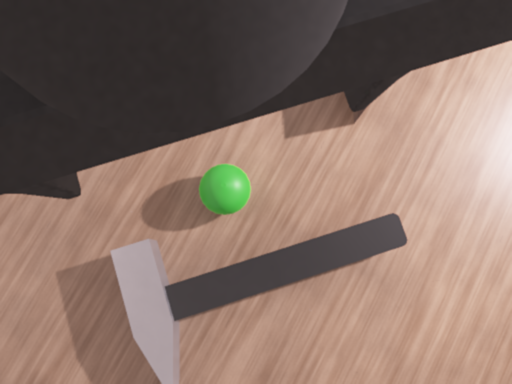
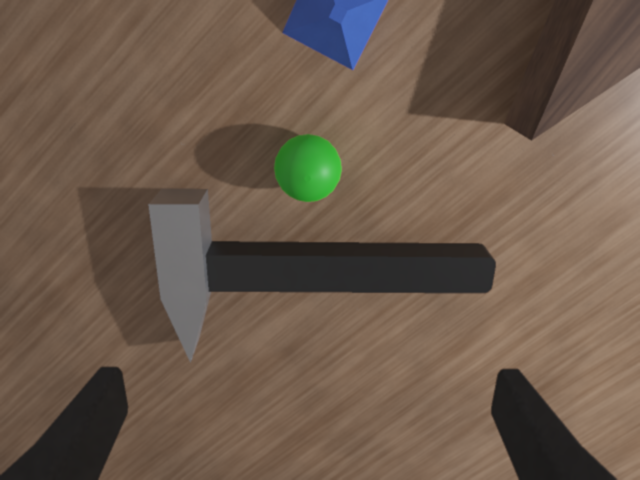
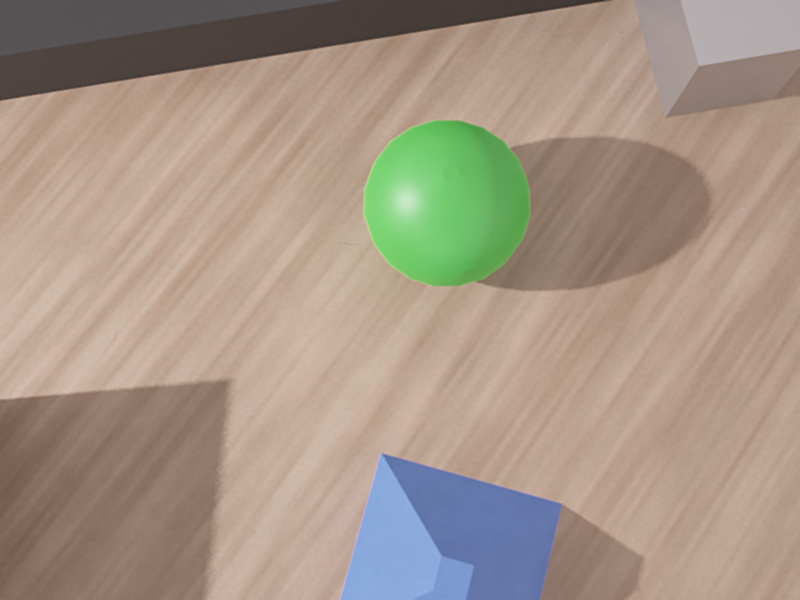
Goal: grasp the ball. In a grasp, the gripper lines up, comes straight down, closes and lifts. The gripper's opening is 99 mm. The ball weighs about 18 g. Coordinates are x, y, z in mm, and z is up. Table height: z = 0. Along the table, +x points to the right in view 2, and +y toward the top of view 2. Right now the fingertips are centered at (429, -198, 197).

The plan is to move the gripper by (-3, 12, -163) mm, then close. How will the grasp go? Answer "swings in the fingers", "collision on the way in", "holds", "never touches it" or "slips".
slips

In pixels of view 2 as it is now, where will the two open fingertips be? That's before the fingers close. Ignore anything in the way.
(216, 171) and (398, 173)

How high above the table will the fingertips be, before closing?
34 mm

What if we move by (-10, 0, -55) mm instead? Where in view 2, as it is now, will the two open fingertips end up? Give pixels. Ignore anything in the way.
(148, 288) and (420, 290)

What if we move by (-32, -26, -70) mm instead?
(113, 327) and (354, 328)

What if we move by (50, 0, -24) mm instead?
(311, 336) and (628, 338)

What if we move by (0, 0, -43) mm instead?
(166, 305) and (454, 307)

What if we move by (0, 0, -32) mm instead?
(157, 323) and (463, 325)

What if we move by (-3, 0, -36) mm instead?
(153, 317) and (452, 319)
